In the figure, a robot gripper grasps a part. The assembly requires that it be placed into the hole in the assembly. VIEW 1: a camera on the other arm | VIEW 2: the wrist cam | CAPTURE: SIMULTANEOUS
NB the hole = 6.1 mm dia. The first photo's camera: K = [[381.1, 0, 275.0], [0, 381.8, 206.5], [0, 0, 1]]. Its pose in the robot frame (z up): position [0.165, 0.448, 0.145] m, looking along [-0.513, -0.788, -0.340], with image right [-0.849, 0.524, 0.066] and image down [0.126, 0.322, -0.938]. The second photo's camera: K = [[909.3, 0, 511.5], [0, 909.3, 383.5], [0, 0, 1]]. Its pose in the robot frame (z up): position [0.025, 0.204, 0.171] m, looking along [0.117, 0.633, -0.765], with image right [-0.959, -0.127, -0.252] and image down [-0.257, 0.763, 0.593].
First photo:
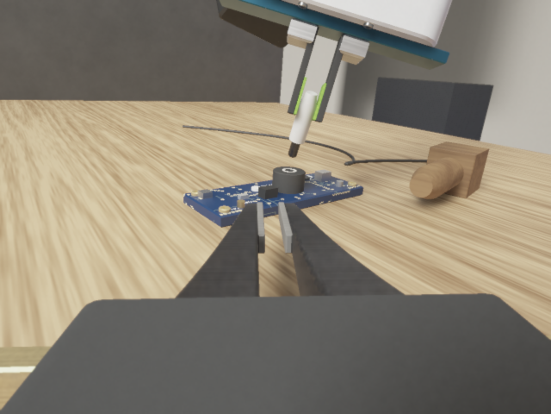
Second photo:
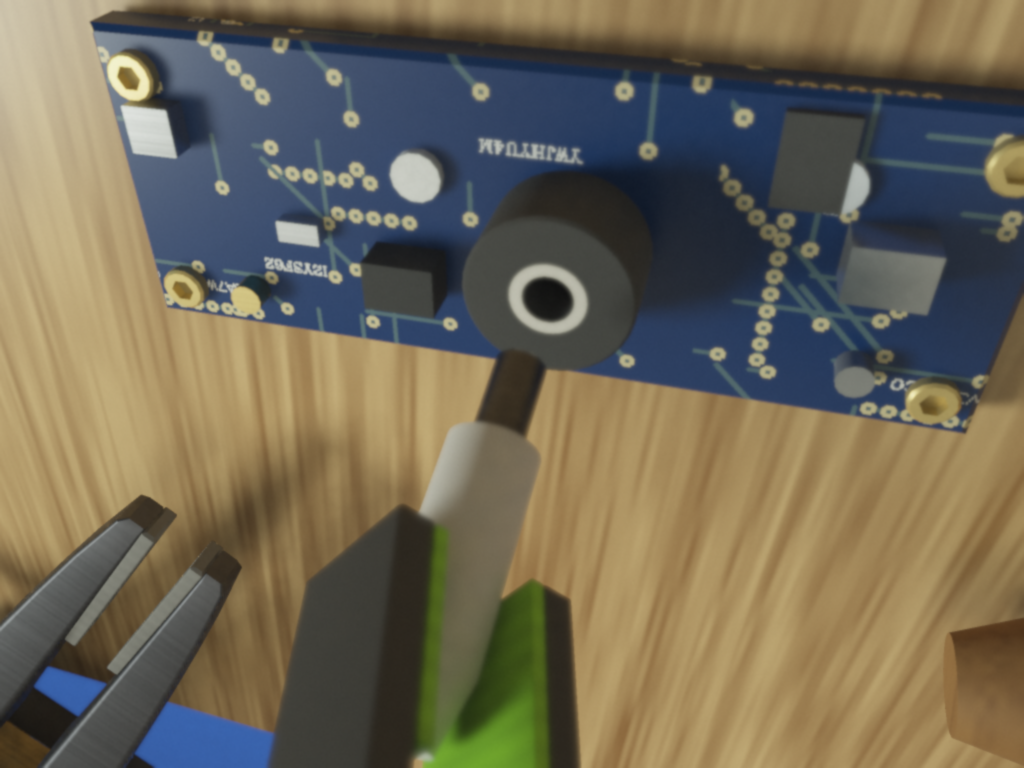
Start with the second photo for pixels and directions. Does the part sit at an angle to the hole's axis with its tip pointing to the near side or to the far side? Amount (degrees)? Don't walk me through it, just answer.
Near side, 18.8°
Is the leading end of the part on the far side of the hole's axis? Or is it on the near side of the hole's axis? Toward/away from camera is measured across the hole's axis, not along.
Far side
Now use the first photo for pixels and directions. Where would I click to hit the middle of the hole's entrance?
x=289, y=170
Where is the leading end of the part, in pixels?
x=291, y=156
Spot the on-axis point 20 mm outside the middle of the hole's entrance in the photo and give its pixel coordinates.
x=291, y=137
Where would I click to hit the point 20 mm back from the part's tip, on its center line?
x=301, y=126
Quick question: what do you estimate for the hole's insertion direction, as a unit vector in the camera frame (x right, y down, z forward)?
[-0.07, 0.94, 0.34]
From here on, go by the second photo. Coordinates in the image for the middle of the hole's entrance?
x=547, y=299
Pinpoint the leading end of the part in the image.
x=523, y=359
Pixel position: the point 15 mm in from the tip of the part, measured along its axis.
x=482, y=484
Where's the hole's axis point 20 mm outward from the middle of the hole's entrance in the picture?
x=500, y=410
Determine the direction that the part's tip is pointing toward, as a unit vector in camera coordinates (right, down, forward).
[0.27, -0.81, 0.51]
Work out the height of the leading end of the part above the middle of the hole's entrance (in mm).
9.3 mm
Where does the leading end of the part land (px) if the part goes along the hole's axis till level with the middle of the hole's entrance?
x=543, y=312
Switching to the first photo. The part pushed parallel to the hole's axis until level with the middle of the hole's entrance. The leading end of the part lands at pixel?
x=290, y=171
